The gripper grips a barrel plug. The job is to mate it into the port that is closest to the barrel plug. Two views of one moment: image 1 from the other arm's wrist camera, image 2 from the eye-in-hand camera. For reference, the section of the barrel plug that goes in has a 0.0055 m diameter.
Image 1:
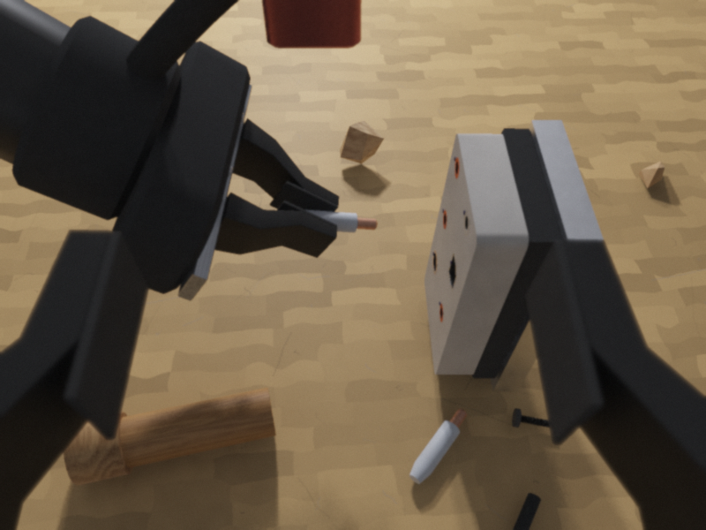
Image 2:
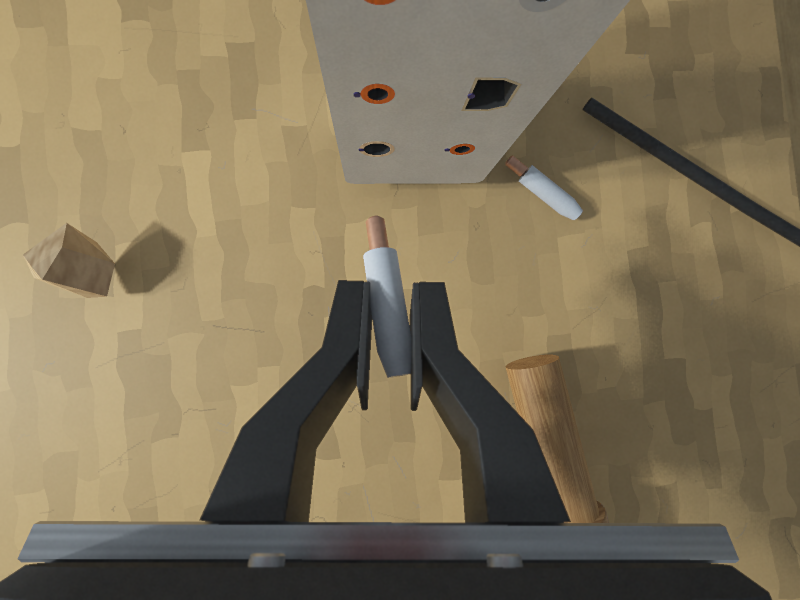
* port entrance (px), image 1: (444, 219)
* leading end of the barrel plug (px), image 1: (376, 224)
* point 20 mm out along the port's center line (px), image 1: (403, 219)
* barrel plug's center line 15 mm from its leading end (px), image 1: (346, 222)
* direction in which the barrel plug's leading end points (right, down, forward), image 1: [0.96, 0.04, 0.28]
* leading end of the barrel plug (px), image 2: (374, 218)
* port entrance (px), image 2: (377, 94)
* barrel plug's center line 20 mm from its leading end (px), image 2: (384, 284)
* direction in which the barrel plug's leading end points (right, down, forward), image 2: [-0.16, -0.96, 0.24]
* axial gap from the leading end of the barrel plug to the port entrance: 33 mm
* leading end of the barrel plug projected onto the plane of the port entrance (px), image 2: (371, 106)
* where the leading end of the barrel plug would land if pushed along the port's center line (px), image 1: (442, 224)

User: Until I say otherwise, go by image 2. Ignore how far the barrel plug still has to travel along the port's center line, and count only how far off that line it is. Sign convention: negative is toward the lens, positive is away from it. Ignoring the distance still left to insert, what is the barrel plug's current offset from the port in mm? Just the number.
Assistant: 6

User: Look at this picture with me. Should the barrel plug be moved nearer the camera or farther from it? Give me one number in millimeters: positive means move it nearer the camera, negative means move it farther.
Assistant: +6 mm

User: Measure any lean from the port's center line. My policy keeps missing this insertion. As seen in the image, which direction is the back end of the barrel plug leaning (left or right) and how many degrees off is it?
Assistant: Right, 7 degrees

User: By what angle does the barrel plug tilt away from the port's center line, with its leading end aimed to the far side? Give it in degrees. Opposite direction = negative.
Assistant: 13

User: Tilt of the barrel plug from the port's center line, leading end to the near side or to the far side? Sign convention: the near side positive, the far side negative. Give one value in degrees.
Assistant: -13

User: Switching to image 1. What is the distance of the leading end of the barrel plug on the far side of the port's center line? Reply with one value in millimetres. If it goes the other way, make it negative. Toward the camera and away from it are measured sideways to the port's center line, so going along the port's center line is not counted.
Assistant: 6

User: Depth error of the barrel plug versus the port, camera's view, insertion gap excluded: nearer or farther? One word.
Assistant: farther
